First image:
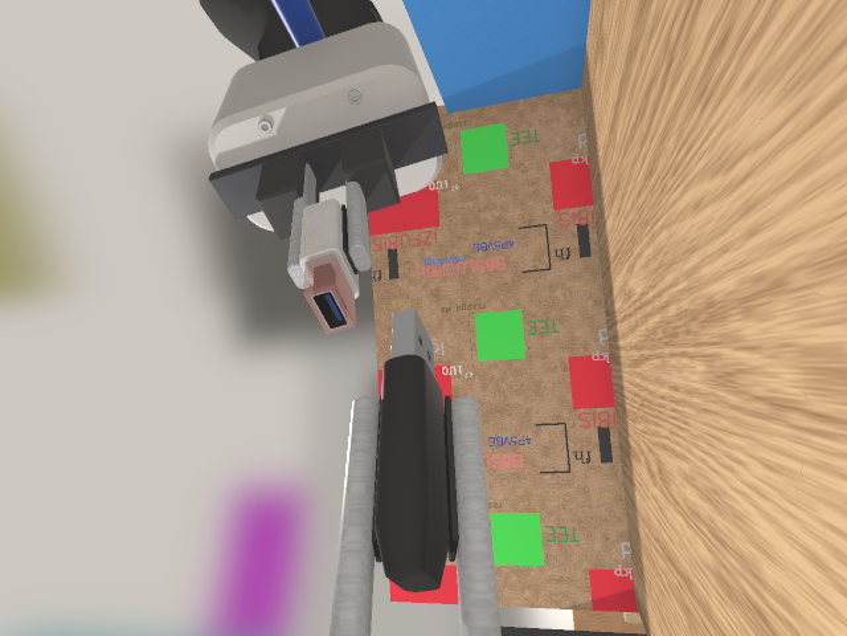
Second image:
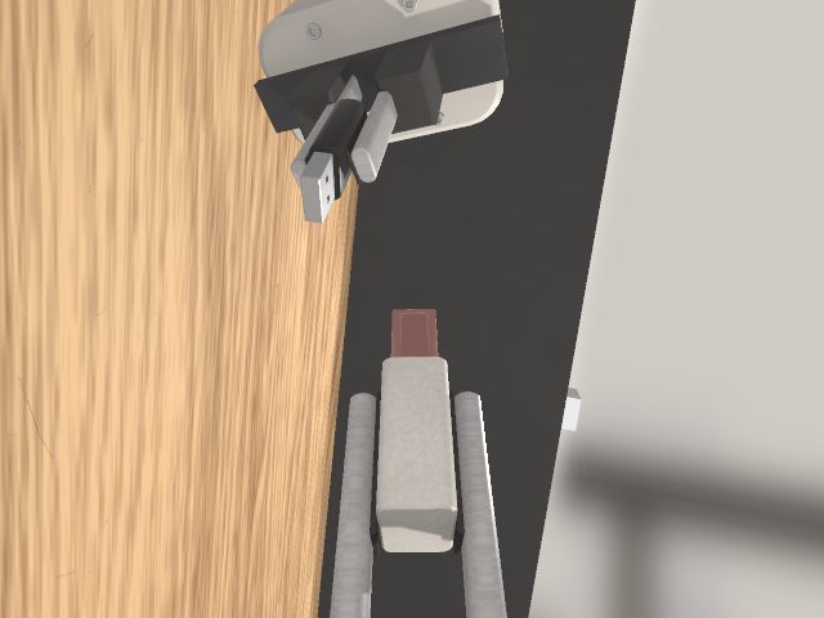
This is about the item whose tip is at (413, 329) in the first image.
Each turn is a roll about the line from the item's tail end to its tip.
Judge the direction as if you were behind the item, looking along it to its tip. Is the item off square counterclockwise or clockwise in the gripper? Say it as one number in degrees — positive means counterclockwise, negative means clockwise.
19
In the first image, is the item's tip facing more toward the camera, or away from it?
Away
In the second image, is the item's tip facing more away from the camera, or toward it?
Toward
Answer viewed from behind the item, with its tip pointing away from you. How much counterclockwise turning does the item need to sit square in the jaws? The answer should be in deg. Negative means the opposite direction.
-19
